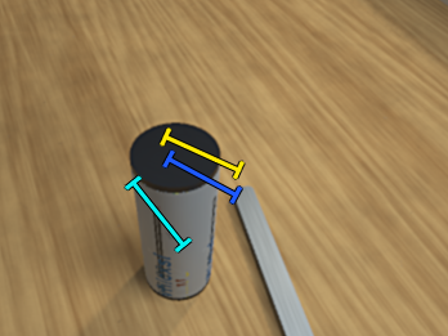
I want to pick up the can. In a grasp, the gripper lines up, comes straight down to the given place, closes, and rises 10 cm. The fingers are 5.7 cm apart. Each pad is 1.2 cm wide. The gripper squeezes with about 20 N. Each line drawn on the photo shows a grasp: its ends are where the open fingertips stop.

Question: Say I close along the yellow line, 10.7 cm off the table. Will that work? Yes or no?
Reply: No
